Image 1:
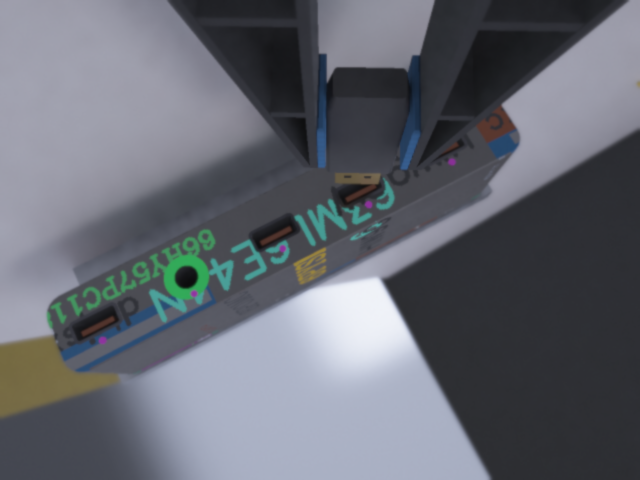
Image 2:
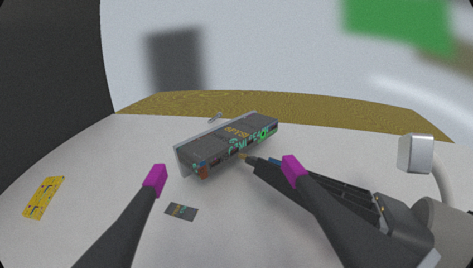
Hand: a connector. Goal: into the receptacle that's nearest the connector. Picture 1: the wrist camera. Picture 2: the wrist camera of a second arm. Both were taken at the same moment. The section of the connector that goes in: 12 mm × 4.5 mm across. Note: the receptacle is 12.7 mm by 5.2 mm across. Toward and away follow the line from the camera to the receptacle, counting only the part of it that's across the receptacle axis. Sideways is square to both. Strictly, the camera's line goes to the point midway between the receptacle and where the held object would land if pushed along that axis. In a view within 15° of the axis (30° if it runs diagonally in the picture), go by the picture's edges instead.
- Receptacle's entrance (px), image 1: [359, 189]
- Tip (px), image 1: [356, 176]
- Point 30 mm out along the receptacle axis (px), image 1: [366, 149]
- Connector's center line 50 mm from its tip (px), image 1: [369, 86]
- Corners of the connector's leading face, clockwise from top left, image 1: [335, 168], [378, 169], [378, 184], [334, 183]
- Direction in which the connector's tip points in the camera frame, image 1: [0.02, 0.23, 0.97]
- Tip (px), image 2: [241, 155]
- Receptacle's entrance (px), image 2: [234, 151]
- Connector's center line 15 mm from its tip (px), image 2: [251, 160]
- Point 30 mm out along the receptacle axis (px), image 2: [254, 161]
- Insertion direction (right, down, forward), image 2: [-0.72, -0.29, 0.64]
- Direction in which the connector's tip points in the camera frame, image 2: [-0.72, -0.29, 0.64]
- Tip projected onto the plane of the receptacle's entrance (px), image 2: [235, 151]
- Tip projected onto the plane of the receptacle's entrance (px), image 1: [354, 188]
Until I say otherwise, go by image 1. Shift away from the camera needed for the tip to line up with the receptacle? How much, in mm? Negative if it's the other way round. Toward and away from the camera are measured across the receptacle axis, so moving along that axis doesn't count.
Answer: -0.1
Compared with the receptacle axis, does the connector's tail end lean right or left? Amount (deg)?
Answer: 0°
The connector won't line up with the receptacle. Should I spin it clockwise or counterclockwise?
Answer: Spin it 29° counterclockwise.
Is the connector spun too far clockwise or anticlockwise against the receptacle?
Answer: clockwise
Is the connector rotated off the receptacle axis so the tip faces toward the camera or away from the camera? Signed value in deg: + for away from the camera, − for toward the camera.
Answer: 0
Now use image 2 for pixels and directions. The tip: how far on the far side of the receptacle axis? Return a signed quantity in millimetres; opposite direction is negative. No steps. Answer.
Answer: 1.4
